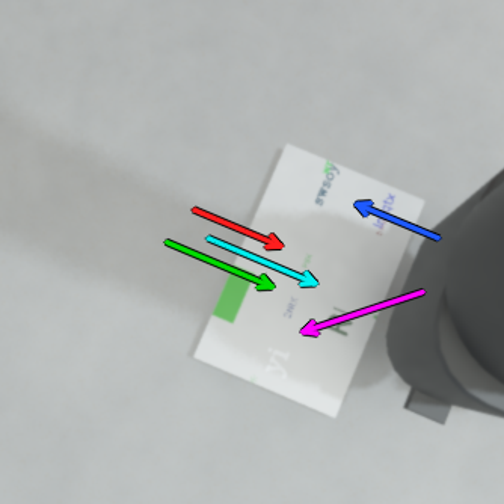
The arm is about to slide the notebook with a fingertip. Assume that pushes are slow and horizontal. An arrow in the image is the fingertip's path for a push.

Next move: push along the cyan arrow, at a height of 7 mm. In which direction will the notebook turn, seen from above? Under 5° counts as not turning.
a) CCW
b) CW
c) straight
c
